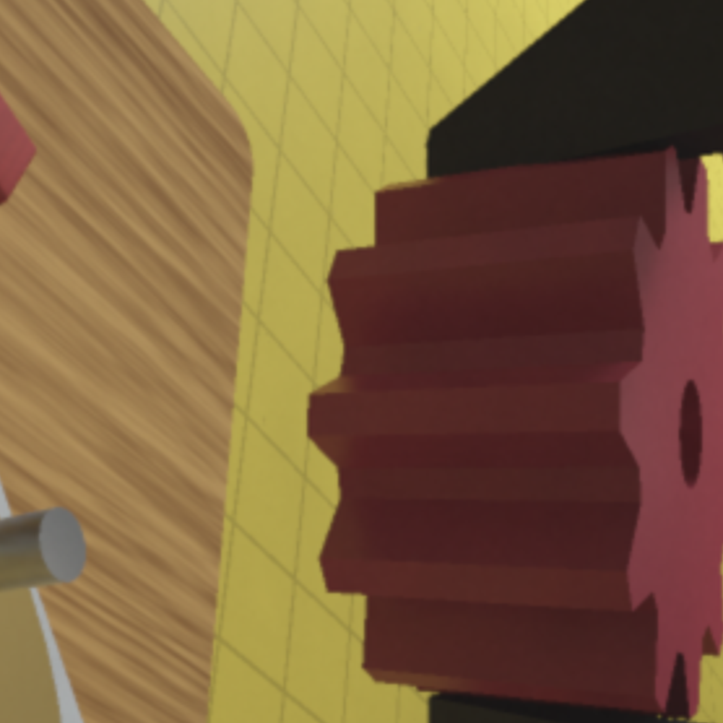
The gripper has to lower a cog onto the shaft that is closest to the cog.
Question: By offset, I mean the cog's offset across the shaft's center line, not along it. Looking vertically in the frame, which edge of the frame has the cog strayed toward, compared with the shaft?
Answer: The top edge
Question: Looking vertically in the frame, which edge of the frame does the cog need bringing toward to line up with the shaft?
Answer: The bottom edge
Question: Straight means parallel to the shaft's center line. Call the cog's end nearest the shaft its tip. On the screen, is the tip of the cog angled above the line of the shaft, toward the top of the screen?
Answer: Yes
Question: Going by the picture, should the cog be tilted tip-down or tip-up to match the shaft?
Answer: tip-down
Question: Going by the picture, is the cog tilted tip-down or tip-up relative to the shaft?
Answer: tip-up
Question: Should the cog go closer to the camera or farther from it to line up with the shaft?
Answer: Closer
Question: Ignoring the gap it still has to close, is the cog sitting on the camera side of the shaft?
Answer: No
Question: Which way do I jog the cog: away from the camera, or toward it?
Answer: toward
